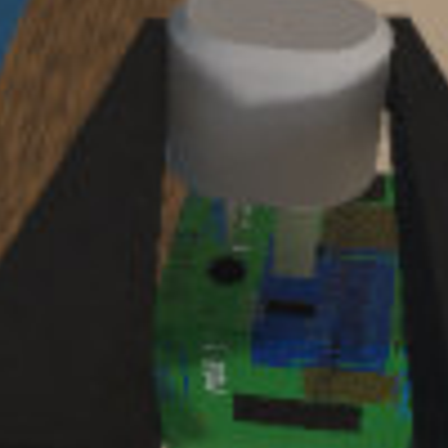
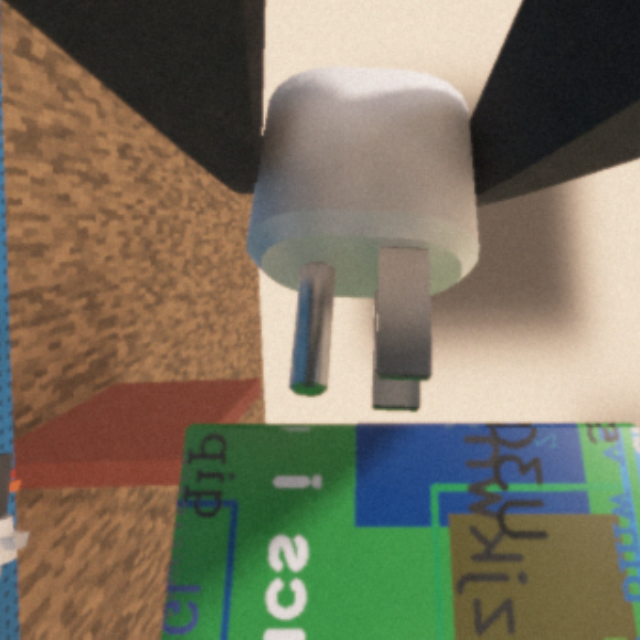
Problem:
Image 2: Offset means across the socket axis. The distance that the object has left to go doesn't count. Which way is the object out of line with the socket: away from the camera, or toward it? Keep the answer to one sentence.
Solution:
It is out of line away from the camera.
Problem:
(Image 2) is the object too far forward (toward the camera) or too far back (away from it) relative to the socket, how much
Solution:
too far back, 3 mm
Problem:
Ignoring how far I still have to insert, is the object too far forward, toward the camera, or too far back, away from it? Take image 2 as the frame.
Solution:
It's too far back.
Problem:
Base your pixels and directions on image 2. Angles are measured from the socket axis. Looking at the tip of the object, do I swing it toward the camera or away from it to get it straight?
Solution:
Away
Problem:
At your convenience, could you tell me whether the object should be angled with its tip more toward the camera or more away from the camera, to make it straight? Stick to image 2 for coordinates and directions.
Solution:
Away
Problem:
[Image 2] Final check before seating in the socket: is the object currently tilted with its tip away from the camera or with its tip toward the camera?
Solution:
It is tilted with its tip 7° toward the camera.
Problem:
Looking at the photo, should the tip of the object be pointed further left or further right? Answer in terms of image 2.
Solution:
It should be pointed further right.
